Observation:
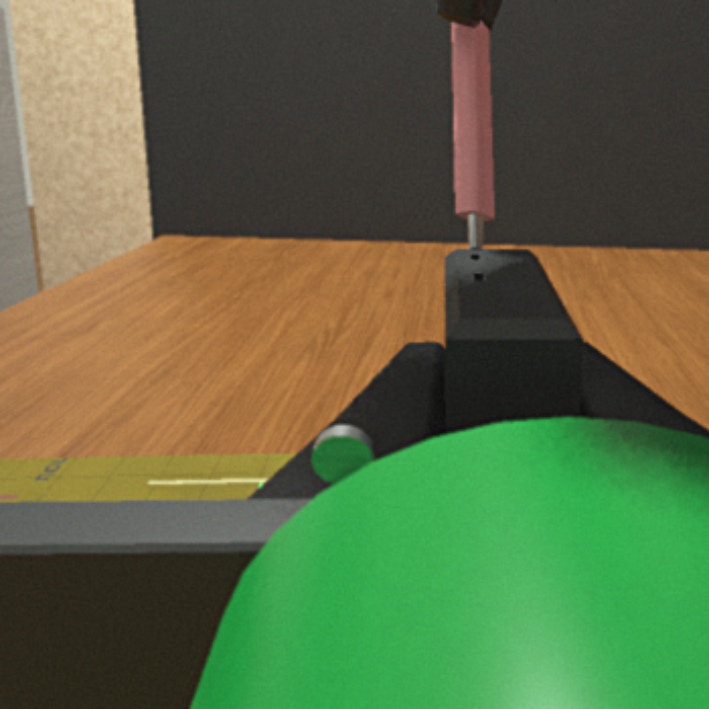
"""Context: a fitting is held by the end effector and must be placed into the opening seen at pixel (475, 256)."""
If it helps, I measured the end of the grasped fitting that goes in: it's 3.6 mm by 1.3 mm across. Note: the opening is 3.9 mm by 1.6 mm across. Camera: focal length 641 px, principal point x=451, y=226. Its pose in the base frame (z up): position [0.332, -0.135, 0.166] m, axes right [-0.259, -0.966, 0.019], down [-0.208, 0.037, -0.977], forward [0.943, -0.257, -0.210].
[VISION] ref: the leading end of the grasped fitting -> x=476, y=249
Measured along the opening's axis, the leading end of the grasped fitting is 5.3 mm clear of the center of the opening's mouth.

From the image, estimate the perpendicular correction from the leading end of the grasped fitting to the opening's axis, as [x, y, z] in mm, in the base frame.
[14.7, -4.4, 0.0]
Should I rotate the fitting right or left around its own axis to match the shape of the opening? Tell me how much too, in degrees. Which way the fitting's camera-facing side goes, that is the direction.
Unclear from this view: probably between 6.0° left and 33.0° right. I'd look again from closer, or from another side.
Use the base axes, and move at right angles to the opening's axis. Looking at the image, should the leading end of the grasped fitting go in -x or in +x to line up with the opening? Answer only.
+x
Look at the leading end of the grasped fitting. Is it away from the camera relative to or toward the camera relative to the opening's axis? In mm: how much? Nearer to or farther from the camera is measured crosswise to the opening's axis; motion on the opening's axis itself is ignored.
toward, 15 mm
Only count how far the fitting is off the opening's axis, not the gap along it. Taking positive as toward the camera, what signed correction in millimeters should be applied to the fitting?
-15 mm
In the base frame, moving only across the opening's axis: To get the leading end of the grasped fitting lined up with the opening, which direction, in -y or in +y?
-y
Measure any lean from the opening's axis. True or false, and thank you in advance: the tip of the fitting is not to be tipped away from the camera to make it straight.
False
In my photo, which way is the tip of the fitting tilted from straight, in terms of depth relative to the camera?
Toward the camera
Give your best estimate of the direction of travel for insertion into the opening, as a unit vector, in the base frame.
[0.00, -0.02, -1.00]
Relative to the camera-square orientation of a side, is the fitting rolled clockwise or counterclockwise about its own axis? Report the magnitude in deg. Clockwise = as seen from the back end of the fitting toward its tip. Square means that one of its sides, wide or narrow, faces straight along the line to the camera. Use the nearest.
Unclear from this view: somewhere between 51.0° clockwise and 12.0° clockwise. A closer look or another angle would help.
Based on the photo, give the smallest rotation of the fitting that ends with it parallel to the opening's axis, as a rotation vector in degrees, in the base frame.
[-5, -22, 0]
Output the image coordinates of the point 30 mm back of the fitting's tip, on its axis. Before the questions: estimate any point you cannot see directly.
x=471, y=60
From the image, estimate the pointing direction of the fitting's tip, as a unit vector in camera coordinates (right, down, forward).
[0.02, 0.98, -0.18]
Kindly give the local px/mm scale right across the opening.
5.7
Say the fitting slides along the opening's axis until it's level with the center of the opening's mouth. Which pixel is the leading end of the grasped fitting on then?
x=476, y=283
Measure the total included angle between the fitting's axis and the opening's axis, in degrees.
22.8°
